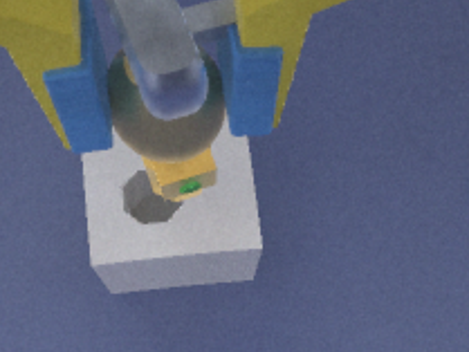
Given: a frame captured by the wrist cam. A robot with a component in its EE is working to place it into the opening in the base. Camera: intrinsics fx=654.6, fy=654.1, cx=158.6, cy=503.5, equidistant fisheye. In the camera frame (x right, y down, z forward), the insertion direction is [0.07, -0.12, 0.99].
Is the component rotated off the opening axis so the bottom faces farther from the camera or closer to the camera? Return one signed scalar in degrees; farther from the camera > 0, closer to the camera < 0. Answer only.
6.8

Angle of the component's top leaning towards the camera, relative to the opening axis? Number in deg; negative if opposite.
6.8

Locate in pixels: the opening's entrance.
(152, 194)

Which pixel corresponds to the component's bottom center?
(178, 173)

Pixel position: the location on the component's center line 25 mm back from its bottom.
(172, 140)

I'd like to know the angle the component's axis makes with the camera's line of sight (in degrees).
15.6

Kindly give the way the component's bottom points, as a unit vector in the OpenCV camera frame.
[0.07, -0.23, 0.97]

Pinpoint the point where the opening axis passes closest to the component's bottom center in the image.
(147, 177)

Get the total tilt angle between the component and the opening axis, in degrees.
6.9

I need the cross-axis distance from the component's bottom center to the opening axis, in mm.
7
